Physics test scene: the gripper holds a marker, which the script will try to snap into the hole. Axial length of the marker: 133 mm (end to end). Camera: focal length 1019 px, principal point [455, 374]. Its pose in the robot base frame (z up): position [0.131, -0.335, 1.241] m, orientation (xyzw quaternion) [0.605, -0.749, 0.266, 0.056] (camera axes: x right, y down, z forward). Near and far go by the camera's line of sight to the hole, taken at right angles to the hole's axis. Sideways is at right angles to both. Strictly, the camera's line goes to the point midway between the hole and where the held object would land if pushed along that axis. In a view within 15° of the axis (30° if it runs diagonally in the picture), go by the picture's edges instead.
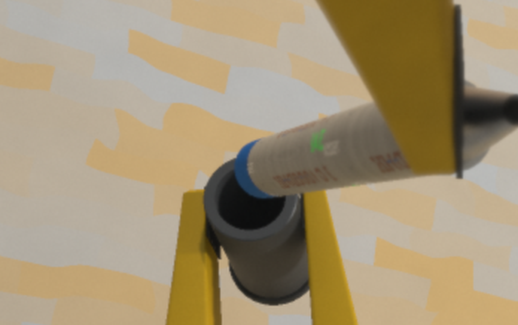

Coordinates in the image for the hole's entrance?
[250, 197]
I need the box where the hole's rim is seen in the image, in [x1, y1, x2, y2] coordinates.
[214, 164, 285, 230]
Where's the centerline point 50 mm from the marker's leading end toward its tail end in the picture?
[328, 153]
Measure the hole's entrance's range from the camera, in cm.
28.1 cm
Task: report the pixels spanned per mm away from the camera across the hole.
3.5
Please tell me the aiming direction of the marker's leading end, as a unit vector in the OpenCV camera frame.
[-0.44, -0.12, 0.89]
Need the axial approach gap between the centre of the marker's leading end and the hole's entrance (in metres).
0.0240 m
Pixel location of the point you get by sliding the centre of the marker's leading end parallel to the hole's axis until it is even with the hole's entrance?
[275, 209]
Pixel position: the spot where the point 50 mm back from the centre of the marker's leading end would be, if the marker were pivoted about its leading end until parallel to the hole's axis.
[223, 54]
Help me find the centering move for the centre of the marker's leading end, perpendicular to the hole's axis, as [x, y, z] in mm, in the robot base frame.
[5.2, 5.1, -2.2]
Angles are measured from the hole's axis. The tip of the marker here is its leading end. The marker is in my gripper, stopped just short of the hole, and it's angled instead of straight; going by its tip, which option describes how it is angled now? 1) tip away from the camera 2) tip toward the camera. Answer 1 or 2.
1
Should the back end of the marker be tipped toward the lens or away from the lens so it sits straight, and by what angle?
Away from the lens, 29°
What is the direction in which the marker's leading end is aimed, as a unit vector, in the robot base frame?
[0.44, -0.05, -0.90]
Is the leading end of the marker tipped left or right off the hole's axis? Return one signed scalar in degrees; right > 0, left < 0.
-15
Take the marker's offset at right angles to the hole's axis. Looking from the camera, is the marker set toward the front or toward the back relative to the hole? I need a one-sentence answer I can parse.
It is set toward the front.
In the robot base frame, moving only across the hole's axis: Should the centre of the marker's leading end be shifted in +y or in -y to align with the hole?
+y
